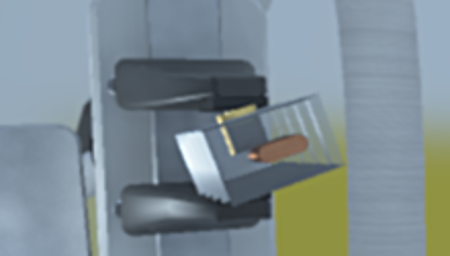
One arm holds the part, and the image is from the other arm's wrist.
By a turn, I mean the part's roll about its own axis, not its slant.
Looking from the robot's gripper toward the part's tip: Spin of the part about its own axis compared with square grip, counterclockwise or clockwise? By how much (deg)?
clockwise, 18°

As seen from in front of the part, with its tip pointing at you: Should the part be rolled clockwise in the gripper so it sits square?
yes

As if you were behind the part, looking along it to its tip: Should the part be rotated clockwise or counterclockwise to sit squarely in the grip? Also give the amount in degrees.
counterclockwise, 18°
